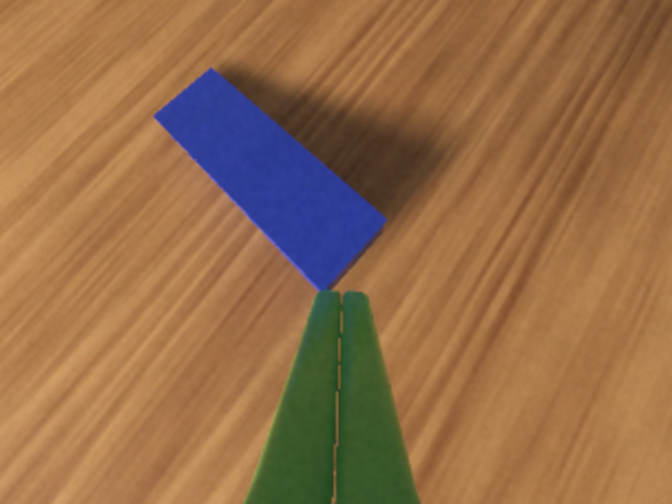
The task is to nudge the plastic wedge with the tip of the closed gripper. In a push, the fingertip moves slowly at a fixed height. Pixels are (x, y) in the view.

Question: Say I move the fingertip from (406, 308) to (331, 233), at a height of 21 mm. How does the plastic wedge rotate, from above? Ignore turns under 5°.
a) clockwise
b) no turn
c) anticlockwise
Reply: b
